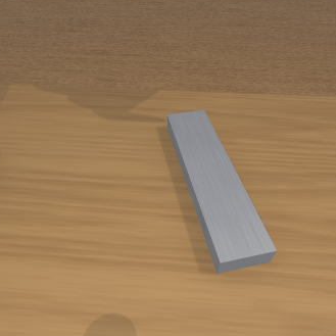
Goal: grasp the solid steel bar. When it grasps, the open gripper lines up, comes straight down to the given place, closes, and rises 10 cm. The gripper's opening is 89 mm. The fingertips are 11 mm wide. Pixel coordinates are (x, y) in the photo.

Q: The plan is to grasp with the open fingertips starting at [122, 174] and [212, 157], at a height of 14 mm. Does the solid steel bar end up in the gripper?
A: No
